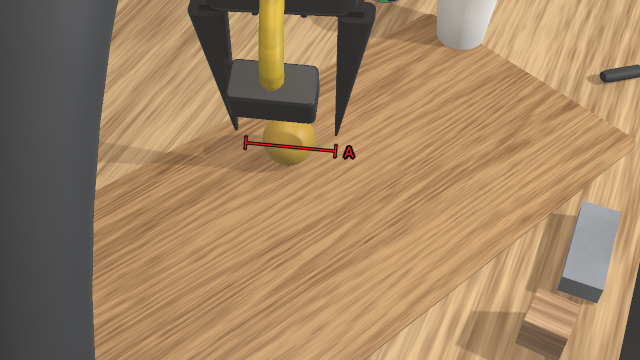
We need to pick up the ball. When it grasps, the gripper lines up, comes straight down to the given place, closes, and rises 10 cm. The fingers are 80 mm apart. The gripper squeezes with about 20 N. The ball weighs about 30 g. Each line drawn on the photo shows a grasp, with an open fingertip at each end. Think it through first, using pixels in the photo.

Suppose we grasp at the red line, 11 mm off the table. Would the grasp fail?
Open fingertips: (245, 142) and (335, 151)
Way in: clear.
The fingers overlap it by 34 mm from their tips.
Width at the pads: 45 mm
Once gripped, the pads press on it head-on.
Weight: about 30 g
Center of mass: (288, 139), 2 mm horizontally from the middle of where it's gripped
The pads can hold that.
Answer: No
